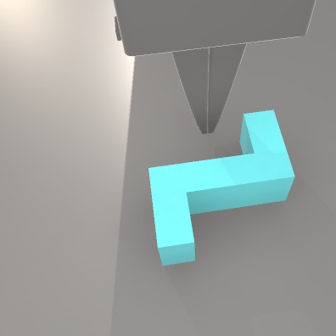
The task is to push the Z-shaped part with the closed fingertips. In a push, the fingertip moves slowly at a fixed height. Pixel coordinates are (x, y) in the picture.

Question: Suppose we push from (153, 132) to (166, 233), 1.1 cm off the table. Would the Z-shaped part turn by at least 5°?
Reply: Yes.
